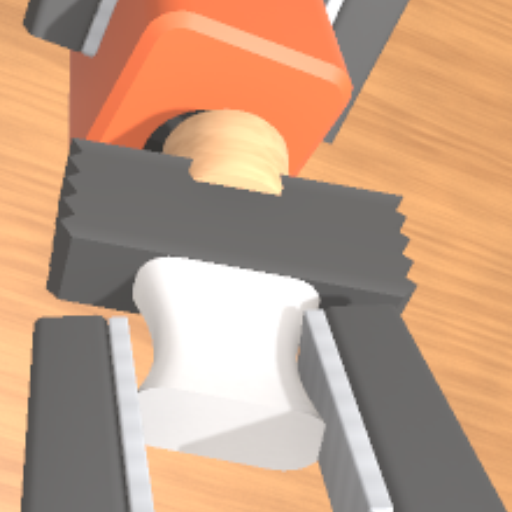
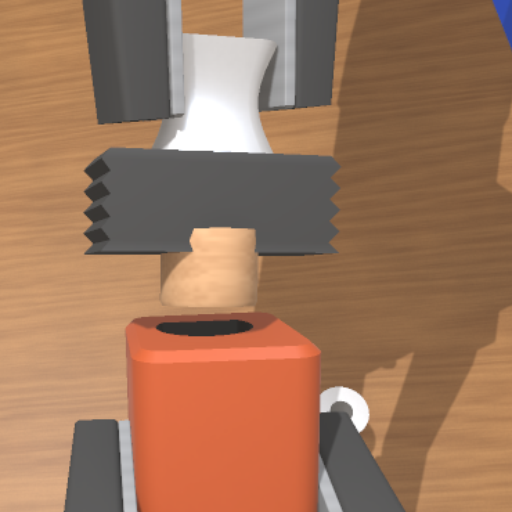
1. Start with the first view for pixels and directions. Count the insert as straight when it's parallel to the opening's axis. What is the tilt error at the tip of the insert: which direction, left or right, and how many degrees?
Right, 6°

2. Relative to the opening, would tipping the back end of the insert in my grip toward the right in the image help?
Yes

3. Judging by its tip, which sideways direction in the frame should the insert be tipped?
Left

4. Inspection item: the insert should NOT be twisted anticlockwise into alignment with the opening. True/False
True

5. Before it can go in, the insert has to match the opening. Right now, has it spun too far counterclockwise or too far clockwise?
counterclockwise

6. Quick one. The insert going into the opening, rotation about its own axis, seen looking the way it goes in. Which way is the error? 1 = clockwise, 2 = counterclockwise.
2

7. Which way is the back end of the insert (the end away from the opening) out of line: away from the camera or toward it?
Away from the camera

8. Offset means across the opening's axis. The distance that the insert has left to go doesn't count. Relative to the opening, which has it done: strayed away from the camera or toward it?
toward

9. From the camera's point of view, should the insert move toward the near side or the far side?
Toward the far side.

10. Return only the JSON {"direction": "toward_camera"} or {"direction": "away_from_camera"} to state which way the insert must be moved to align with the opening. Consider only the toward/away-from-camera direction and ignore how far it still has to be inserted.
{"direction": "away_from_camera"}

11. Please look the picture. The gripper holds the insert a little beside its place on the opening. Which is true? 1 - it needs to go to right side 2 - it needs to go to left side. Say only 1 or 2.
2
